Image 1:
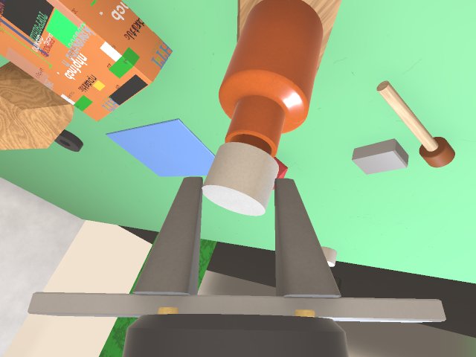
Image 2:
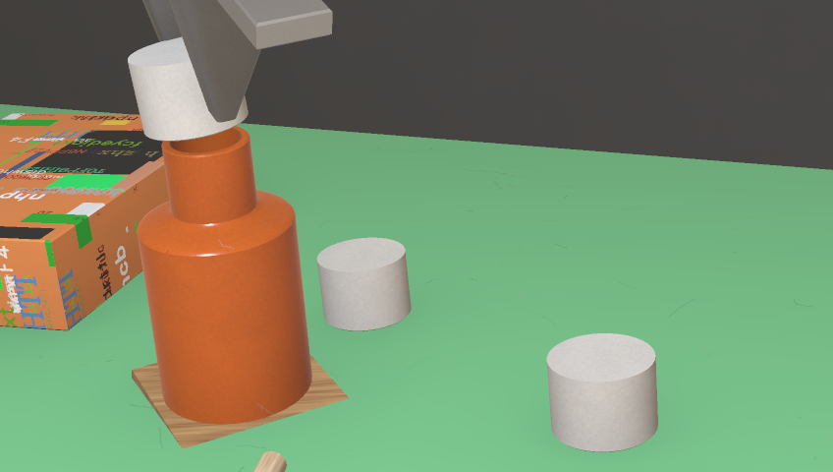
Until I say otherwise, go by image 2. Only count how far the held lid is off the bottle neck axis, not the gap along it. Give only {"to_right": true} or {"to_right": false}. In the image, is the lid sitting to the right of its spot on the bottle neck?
{"to_right": false}
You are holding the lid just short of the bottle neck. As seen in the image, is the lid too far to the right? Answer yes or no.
No
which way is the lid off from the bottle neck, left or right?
left
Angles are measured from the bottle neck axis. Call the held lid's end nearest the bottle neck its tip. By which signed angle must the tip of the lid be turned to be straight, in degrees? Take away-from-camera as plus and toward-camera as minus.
+3°
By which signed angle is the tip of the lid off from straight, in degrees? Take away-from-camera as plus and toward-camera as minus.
-3°
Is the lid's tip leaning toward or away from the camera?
It's leaning toward the camera.
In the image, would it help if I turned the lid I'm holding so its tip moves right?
No
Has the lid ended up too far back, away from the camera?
No
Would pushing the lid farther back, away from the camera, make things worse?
No
